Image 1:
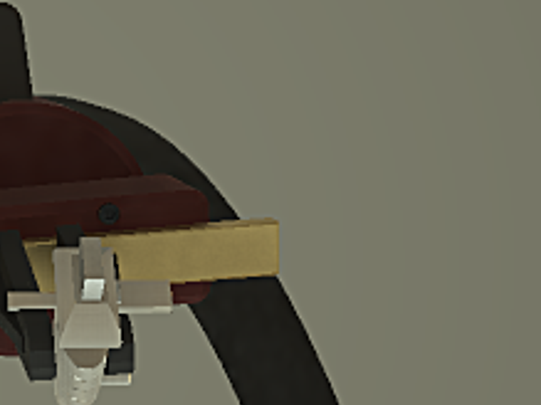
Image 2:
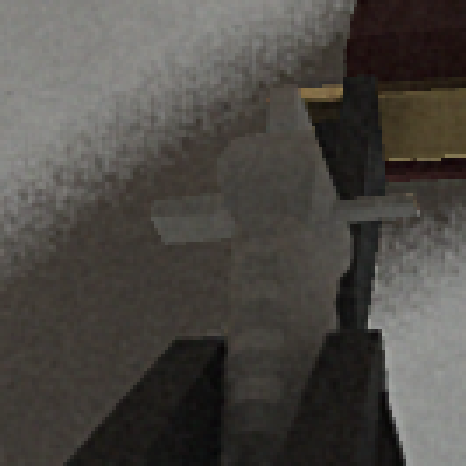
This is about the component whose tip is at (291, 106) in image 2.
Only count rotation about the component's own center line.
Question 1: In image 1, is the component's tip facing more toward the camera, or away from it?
toward

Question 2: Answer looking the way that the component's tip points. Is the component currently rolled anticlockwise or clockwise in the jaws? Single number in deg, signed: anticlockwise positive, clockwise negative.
4

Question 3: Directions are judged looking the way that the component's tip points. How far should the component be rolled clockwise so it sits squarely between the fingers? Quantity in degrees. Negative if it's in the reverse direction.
4
